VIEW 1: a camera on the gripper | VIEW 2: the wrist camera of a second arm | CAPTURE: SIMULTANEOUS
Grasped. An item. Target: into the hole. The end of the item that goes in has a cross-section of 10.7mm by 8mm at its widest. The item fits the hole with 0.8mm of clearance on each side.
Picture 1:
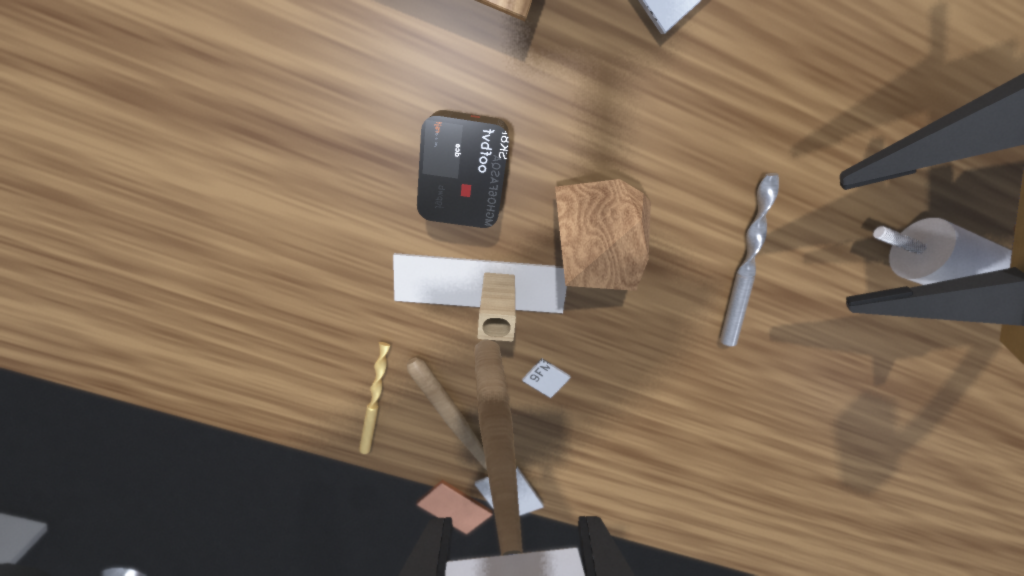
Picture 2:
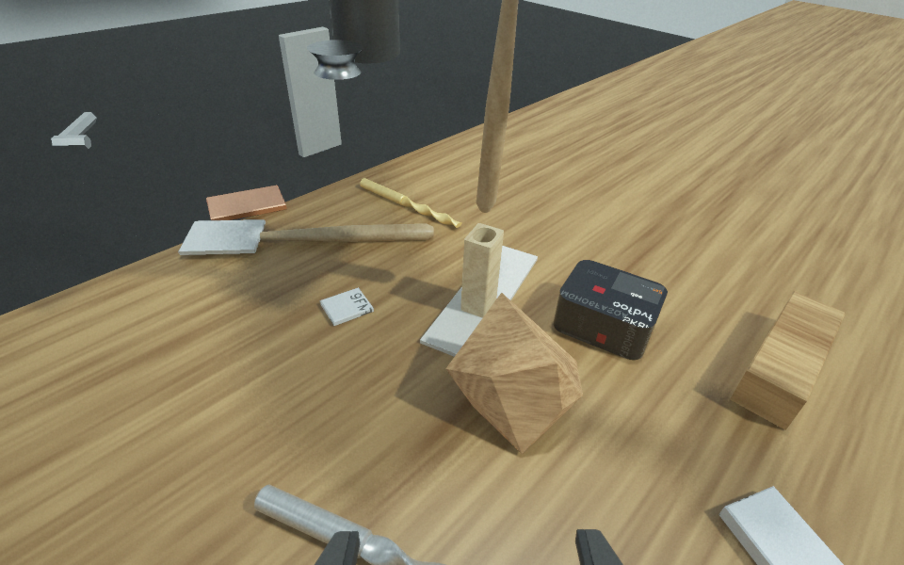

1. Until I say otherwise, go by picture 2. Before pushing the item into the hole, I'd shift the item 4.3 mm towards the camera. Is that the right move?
No. Tilt the item's back end 7° away from the camera, pivoting on its leading end. Turn it 6° clockwise, as seen from its back end. Then make that move, and guide it straight in.
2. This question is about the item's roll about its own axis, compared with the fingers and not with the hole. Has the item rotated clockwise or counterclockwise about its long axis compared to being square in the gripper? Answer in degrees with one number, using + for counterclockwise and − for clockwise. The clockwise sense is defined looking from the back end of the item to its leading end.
0
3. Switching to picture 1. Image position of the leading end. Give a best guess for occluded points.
(486, 345)
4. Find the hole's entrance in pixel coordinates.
(496, 327)
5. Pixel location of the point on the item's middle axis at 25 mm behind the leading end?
(490, 378)
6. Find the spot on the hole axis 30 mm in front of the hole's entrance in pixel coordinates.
(494, 368)
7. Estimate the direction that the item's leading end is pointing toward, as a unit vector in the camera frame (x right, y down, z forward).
[-0.11, -0.38, 0.92]
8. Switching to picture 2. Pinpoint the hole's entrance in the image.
(484, 234)
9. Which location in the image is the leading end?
(485, 208)
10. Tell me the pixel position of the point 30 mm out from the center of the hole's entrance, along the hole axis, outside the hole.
(489, 174)
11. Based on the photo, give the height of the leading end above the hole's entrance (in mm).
11.2
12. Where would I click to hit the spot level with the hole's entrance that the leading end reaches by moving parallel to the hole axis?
(483, 229)
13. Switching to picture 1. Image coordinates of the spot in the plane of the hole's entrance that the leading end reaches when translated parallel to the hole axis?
(487, 330)
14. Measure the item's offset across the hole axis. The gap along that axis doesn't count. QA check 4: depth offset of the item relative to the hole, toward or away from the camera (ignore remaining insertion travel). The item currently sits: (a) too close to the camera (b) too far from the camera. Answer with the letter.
b
